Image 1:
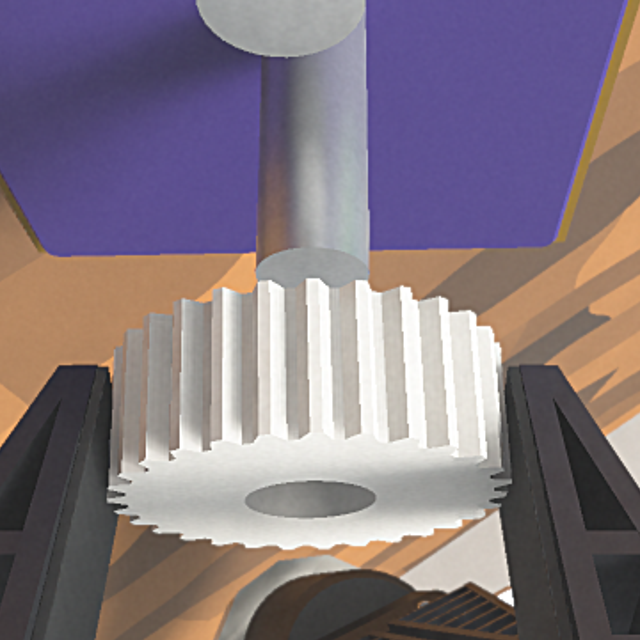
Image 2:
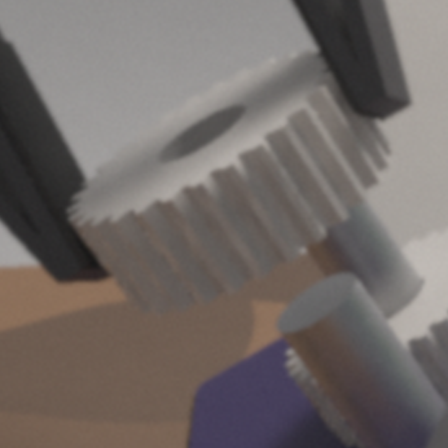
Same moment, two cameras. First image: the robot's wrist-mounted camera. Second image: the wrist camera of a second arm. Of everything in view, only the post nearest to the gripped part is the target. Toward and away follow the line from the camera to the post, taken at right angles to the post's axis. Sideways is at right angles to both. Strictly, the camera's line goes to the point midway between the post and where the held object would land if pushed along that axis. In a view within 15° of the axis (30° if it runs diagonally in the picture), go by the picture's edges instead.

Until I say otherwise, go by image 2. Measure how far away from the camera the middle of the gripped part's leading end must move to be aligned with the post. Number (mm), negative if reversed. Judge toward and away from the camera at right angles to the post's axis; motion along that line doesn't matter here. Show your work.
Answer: Image 2: leading end at (261, 221), post at (316, 302)
Image 1: leading end at (307, 368), post at (312, 275)
Let g be the gap along the axis, d the offset away from image 2's camera, and s the offset to the right in image 2
s ≈ 0.5 mm
In image 2 it looks 13.7 mm out along the axis: 0.94 g + 0.35 d = 13.7
In image 1 it looks 10.2 mm out along the axis: 0.88 g - 0.45 d - 0.13 s = 10.2
Solving: g = 13.3 mm, d = 3.3 mm
Final answer: -3.3
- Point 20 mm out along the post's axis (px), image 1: (311, 434)
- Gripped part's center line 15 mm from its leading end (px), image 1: (310, 497)
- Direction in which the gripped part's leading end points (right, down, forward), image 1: [-0.03, -0.93, 0.36]
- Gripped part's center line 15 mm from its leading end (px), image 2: (203, 135)
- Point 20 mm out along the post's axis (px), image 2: (236, 192)
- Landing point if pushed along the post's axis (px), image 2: (314, 293)
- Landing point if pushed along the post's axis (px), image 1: (308, 261)
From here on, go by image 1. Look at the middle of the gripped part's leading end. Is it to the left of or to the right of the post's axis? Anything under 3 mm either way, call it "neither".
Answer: neither
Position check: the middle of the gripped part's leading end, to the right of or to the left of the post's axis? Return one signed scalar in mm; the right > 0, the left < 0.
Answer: -0.5
